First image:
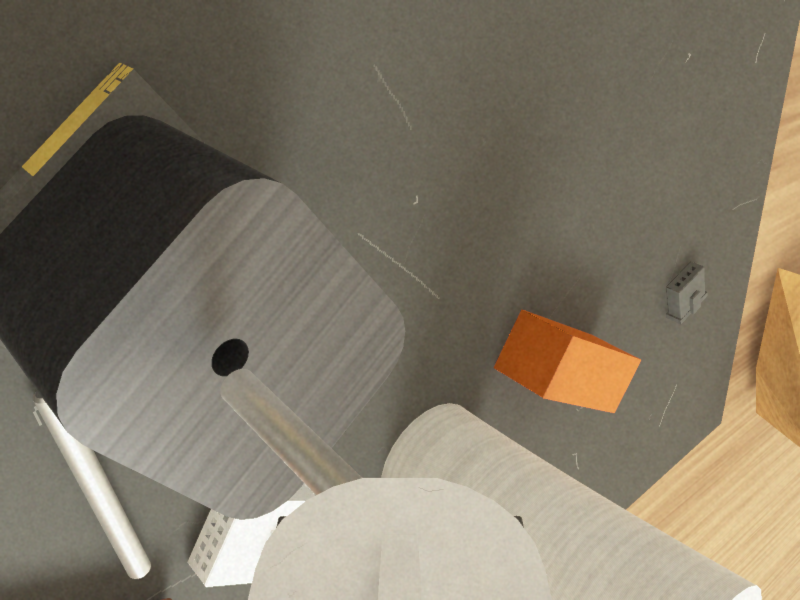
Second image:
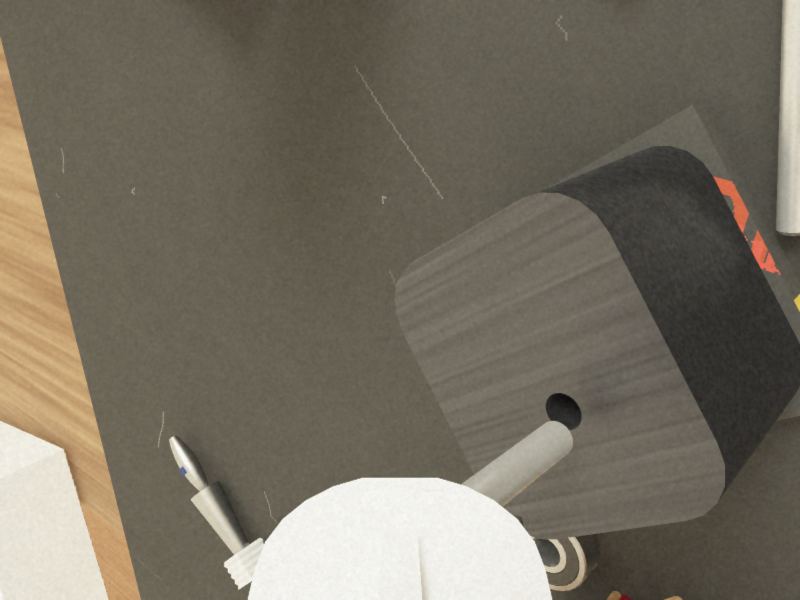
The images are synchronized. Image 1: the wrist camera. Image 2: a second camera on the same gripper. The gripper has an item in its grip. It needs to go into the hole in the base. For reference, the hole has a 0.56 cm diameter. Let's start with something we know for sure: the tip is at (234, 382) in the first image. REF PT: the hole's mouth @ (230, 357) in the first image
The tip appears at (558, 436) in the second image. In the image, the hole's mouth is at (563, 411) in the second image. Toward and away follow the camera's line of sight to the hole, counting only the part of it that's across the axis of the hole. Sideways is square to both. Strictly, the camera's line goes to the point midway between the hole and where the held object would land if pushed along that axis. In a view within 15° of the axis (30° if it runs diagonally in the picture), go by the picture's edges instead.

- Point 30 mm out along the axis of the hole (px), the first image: (369, 478)
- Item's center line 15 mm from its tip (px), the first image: (301, 449)
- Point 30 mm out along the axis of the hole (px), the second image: (429, 522)
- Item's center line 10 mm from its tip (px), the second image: (518, 467)
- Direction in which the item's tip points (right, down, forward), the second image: [0.64, -0.25, 0.73]
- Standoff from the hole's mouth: 6 mm
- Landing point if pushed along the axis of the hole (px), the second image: (579, 418)
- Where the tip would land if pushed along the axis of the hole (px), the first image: (213, 363)

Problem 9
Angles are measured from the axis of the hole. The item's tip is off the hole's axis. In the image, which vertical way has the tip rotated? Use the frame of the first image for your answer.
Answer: Up

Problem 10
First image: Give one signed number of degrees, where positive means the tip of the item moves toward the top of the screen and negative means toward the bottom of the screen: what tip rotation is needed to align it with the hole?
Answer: -1.9

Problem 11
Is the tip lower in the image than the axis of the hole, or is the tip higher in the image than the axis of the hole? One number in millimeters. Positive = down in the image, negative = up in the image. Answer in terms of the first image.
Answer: 2

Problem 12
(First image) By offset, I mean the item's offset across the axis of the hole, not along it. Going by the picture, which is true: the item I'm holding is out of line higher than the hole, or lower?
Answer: lower

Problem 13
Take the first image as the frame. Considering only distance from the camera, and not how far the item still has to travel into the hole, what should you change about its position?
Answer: Move it farther from the camera

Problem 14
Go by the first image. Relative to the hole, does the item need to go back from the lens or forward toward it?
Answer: Back from the lens, 1 mm.

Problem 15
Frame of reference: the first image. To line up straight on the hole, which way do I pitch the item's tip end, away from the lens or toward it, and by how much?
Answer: Away from the lens, 3.0°

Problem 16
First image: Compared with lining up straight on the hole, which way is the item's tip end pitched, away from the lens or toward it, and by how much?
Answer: Toward the lens, 3.0°
